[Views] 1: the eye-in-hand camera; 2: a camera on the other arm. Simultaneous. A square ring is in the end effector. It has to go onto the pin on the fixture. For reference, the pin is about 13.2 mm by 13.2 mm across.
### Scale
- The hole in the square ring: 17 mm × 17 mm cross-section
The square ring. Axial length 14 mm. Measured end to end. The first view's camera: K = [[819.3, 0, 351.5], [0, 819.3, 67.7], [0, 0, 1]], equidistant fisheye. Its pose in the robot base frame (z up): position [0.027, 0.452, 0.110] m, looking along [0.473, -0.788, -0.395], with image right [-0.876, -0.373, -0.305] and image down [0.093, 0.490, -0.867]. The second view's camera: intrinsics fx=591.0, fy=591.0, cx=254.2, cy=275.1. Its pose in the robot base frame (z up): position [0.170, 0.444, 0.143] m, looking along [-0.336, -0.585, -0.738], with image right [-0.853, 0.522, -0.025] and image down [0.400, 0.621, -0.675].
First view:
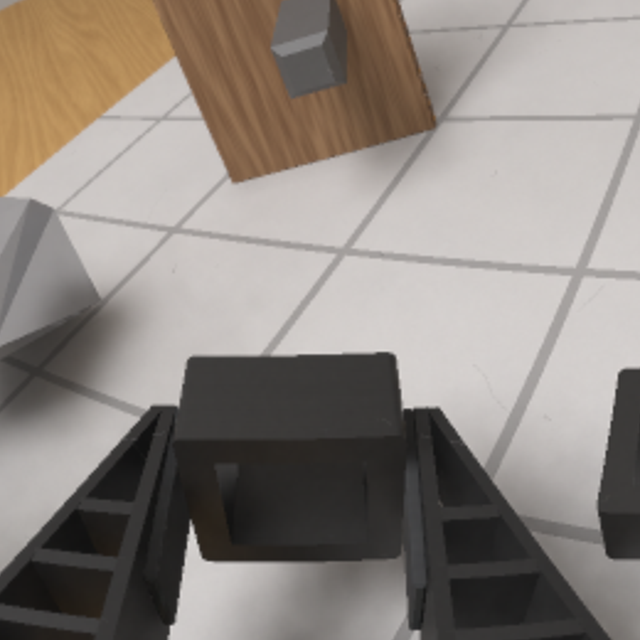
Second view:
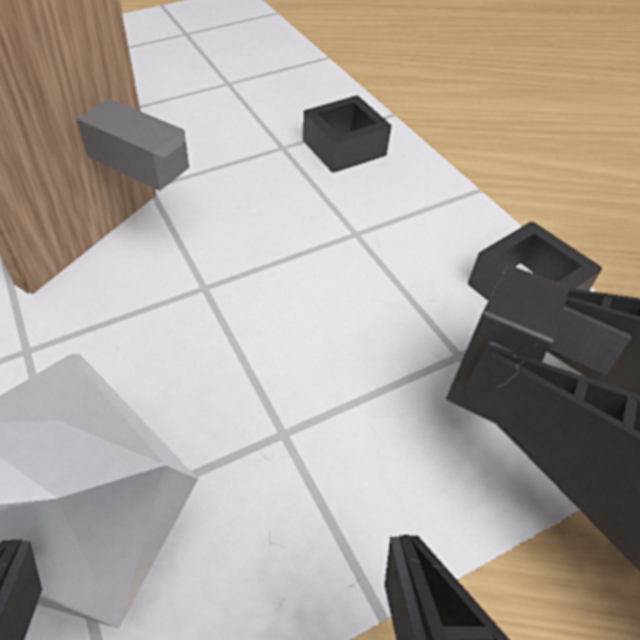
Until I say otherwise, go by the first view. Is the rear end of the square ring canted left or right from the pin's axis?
Right
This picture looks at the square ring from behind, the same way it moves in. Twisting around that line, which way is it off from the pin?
Clockwise.
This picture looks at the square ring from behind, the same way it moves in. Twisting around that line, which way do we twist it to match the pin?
Counterclockwise.
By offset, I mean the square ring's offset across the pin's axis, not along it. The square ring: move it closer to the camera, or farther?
Closer
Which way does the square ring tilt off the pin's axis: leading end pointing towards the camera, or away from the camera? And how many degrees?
1° away
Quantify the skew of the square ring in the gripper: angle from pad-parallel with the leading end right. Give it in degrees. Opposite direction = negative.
-2
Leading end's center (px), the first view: (296, 423)
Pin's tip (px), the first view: (308, 69)
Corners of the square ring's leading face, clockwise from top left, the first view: (185, 353), (396, 349), (393, 478), (210, 481)
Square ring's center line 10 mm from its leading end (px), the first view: (295, 482)
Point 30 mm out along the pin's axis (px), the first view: (300, 137)
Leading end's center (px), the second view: (476, 330)
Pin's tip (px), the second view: (177, 162)
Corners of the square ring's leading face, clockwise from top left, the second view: (508, 262), (472, 345), (443, 401), (482, 311)
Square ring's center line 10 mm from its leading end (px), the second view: (520, 349)
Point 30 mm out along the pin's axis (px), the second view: (265, 201)
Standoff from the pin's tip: 89.7 mm
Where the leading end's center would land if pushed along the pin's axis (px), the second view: (180, 191)
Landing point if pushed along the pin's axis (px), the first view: (320, 108)
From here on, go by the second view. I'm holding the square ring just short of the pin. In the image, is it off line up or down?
down
